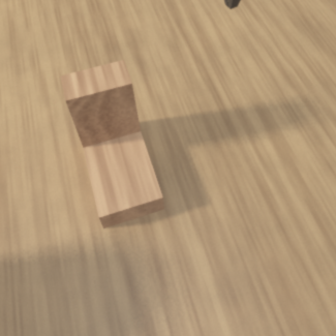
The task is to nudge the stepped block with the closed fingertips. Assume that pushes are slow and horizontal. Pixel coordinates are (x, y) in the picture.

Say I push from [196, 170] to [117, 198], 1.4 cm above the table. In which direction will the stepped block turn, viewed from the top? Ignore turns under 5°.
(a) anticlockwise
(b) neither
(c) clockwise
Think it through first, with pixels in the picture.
In the picture, it goes mostly left.
The center of mass is at [111, 137]. Projected to the push's height, it's at [114, 146].
The push's line passes below the center of mass.
Pushing left, below the center of mass, turns it clockwise.
Answer: c
